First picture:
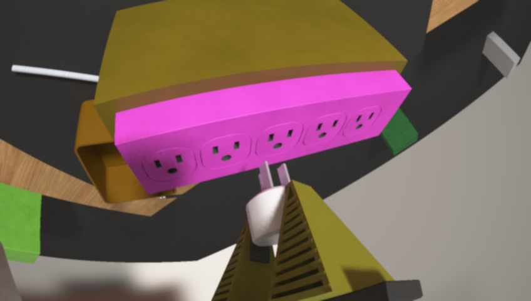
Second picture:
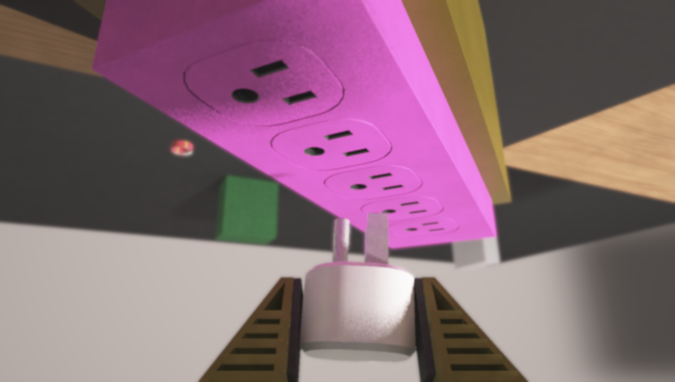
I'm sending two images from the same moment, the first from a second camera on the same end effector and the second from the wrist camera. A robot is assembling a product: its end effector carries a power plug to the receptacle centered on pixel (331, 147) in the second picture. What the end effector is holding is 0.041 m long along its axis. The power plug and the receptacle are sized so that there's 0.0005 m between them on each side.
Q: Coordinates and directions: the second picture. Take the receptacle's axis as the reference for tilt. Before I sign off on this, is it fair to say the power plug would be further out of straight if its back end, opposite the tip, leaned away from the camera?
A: No
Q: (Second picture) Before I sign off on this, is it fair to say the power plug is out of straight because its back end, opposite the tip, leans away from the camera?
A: No
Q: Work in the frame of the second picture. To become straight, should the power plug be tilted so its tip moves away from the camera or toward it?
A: It should be tilted so its tip moves toward the camera.
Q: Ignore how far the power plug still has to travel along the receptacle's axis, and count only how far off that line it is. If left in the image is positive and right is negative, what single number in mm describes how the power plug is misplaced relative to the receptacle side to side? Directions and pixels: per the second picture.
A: -8.3 mm
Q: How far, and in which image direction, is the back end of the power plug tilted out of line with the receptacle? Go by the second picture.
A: 3.0° to the left
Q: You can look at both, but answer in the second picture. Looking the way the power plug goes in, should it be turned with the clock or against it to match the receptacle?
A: Against it
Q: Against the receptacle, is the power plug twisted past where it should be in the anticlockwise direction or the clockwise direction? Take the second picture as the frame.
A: clockwise
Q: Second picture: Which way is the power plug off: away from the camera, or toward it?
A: away
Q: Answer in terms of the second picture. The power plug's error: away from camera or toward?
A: Away from the camera.
